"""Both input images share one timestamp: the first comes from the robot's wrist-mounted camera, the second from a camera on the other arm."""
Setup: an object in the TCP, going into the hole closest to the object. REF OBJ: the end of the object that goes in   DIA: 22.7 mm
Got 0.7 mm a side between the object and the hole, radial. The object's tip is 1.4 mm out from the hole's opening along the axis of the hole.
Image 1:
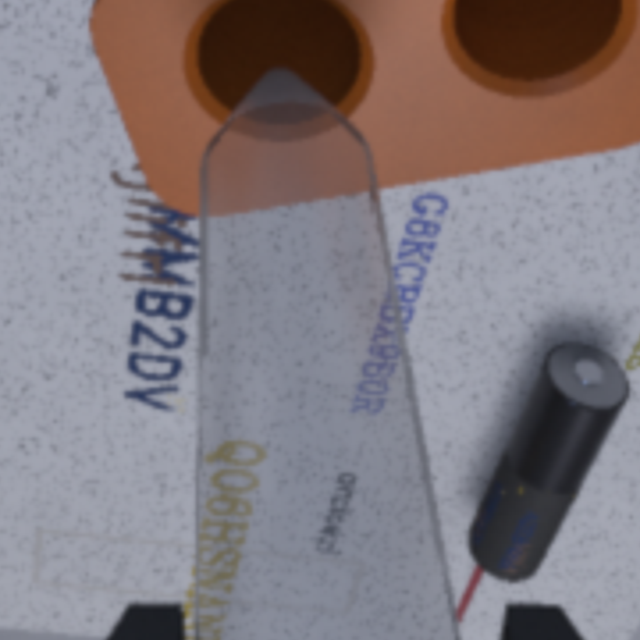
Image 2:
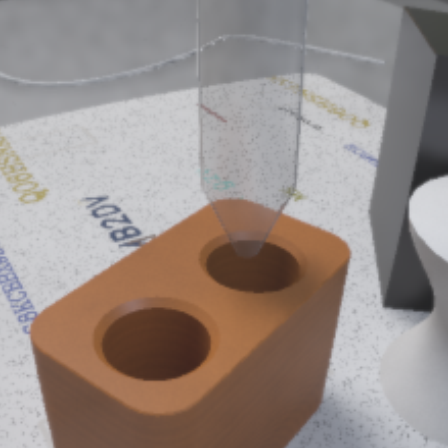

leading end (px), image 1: (279, 85)
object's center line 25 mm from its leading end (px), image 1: (289, 195)
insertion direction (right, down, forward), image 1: [-0.01, -0.58, 0.81]
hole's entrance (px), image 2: (253, 259)
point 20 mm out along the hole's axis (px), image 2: (259, 190)

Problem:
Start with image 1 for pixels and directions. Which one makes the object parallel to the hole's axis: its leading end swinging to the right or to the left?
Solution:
right
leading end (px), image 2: (247, 250)
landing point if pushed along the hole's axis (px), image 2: (246, 255)

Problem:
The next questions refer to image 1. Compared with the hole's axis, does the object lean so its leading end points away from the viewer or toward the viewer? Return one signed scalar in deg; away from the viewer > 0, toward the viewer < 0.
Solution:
1
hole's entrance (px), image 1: (278, 65)
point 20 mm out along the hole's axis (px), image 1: (275, 150)
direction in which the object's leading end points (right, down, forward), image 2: [-0.02, 0.76, 0.65]
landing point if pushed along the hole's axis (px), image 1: (279, 79)

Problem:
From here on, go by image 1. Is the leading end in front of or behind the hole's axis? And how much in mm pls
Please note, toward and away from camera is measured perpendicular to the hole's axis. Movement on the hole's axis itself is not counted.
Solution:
2.4 mm behind

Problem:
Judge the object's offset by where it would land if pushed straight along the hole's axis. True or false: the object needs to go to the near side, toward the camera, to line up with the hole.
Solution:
True
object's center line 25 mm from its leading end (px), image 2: (248, 165)

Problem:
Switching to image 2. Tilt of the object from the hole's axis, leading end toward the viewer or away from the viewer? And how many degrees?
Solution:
3 degrees away

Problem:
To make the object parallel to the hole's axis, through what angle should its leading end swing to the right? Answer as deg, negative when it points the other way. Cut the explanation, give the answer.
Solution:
-2

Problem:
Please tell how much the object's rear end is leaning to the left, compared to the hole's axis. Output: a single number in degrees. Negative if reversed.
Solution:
2
